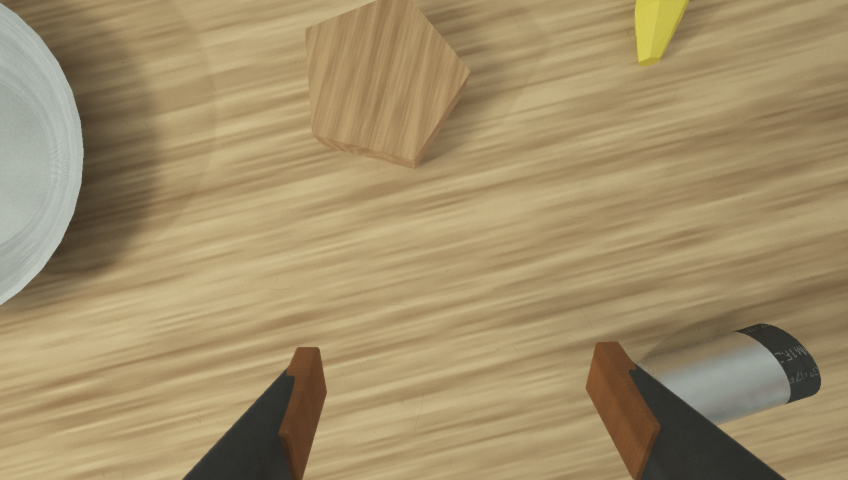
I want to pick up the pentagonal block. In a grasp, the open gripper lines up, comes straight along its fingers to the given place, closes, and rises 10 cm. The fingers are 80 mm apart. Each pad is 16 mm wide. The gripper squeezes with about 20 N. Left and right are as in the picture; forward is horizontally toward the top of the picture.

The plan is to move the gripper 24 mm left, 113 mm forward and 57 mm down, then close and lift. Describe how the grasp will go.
It's held firmly, and lifts cleanly.
